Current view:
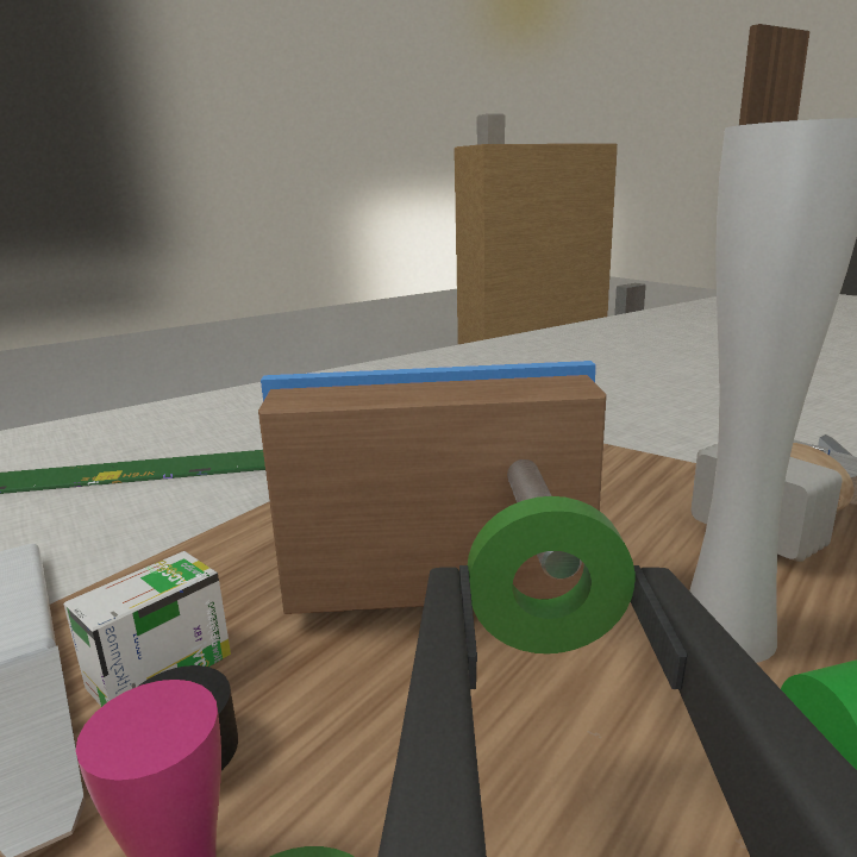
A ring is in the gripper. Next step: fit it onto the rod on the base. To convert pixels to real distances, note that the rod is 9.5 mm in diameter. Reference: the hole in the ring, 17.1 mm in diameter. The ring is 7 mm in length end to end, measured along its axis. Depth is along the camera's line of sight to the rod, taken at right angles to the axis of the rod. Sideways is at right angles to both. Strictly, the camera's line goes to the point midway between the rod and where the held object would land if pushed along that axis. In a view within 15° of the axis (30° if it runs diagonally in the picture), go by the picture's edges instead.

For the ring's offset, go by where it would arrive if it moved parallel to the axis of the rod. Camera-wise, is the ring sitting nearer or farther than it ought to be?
nearer

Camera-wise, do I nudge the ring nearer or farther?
farther

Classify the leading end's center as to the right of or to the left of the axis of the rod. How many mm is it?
3.8 mm left

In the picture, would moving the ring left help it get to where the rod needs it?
No

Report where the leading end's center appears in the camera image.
(546, 567)

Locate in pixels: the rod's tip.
(562, 563)

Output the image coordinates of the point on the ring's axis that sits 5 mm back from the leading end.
(549, 579)

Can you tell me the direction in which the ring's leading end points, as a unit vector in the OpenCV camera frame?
[-0.01, -0.34, 0.94]

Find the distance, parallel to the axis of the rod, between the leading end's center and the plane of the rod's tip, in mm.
2.7 mm

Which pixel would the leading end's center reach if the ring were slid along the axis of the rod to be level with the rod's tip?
(543, 560)
